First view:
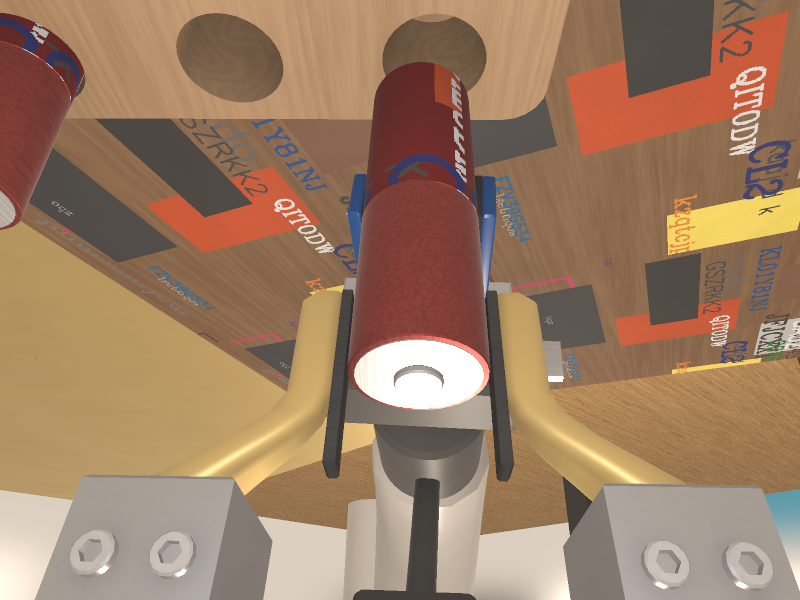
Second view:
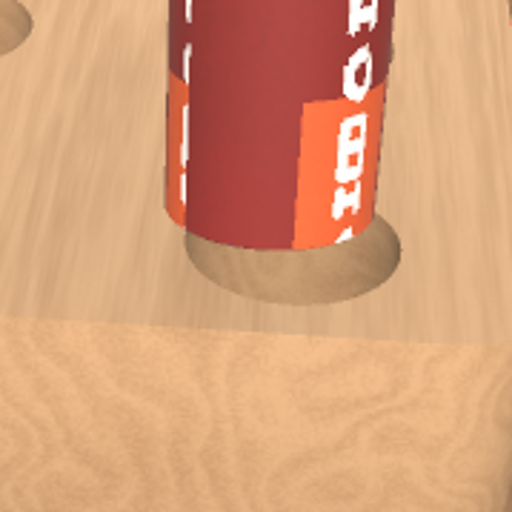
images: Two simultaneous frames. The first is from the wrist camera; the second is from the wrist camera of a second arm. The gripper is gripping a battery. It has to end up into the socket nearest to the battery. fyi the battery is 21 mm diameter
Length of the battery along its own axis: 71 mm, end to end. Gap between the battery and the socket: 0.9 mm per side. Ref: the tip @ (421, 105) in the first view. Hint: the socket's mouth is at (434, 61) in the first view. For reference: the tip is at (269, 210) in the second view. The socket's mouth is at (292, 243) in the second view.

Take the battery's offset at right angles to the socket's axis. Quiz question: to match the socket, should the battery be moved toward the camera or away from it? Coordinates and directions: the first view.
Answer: Toward it

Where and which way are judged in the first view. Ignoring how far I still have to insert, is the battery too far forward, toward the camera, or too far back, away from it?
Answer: It's too far back.

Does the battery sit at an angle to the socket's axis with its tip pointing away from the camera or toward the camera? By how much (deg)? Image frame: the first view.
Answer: away, 9 deg

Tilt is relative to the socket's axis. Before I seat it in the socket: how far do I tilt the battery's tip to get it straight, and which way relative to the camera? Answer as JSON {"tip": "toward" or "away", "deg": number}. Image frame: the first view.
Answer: {"tip": "toward", "deg": 9}

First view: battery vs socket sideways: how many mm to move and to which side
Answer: 3 mm, right

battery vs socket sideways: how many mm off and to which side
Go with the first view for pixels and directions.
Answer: 3 mm, left

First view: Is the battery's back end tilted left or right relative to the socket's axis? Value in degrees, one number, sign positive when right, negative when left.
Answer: 0
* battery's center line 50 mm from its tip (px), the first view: (419, 274)
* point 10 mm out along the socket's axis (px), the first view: (434, 92)
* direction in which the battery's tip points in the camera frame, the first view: [0.02, -0.78, 0.63]
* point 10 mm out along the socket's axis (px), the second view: (300, 156)
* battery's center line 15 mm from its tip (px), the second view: (278, 57)
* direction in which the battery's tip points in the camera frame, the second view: [-0.03, 0.79, 0.62]
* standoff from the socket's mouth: 7 mm
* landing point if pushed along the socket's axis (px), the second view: (264, 272)
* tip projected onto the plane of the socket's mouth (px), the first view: (421, 83)
